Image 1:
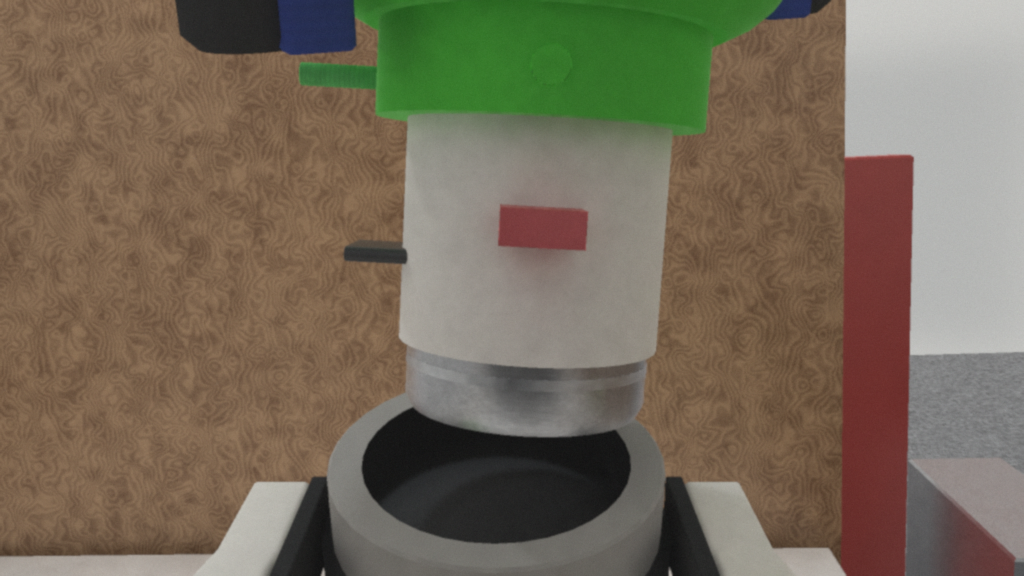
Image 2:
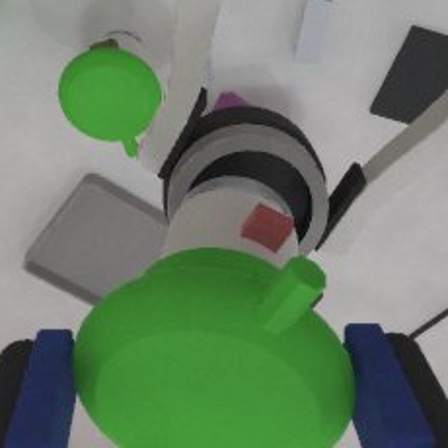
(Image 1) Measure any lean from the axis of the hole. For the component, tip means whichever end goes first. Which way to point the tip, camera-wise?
Away from the camera.
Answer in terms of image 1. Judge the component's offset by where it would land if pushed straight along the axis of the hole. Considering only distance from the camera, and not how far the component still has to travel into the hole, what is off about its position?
It is too far from the camera
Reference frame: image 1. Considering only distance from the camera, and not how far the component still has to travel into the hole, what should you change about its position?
Move it closer to the camera
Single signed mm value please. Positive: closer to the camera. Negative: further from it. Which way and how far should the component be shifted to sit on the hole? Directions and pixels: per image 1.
2.0
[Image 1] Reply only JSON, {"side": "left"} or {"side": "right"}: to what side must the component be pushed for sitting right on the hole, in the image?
{"side": "left"}
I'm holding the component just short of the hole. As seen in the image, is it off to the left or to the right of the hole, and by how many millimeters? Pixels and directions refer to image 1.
To the right, 3.5 mm
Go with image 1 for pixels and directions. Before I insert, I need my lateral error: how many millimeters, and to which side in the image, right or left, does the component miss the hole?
3.5 mm, right
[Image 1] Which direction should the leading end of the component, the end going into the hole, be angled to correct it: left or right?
right
